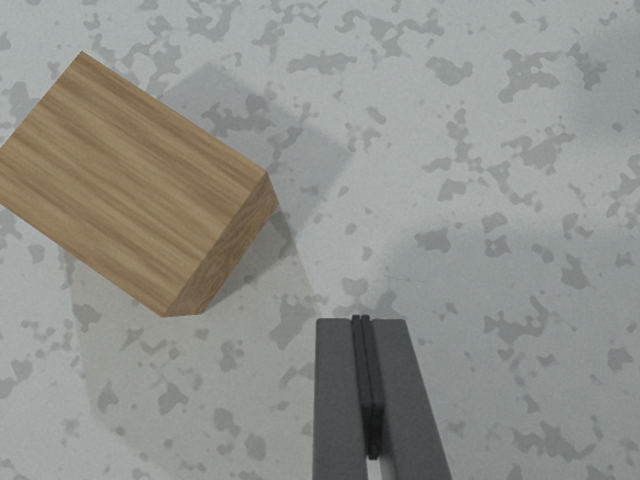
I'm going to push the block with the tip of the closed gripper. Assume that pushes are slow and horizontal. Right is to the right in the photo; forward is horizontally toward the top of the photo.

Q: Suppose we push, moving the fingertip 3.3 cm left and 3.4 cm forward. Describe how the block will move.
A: It slides, and turns counterclockwise by about 10° (seen from above).
